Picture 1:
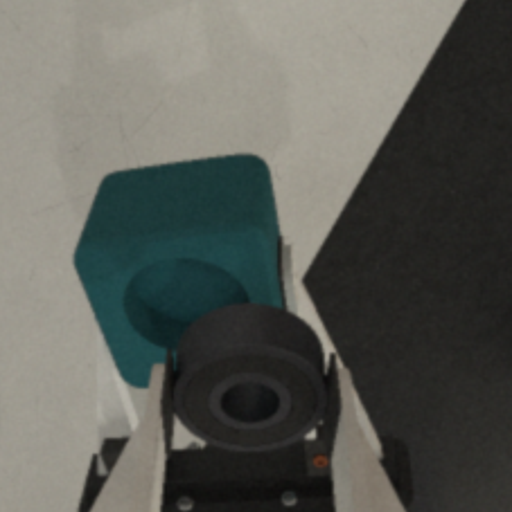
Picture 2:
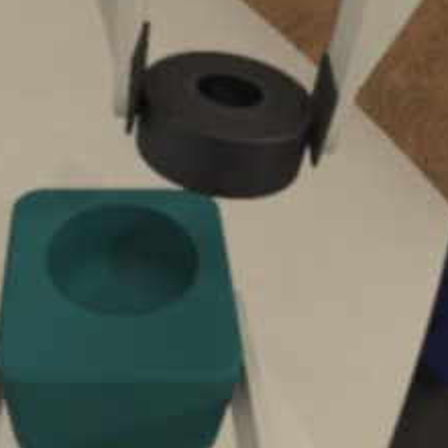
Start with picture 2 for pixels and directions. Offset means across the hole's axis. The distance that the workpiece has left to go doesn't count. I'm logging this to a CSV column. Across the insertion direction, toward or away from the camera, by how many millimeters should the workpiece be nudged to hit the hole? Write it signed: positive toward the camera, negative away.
7
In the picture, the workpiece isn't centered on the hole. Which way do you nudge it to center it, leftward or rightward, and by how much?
Leftward, 16 mm
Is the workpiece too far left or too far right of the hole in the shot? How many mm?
Right, 16 mm
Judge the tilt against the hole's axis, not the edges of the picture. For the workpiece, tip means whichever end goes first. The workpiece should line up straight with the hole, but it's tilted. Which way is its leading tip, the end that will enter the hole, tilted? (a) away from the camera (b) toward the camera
b
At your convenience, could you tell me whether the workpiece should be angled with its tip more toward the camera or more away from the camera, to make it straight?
Away
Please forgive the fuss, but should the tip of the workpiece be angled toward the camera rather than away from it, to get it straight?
No
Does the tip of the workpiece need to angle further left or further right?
Further right
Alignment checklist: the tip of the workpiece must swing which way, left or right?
right
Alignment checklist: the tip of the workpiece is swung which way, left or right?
left
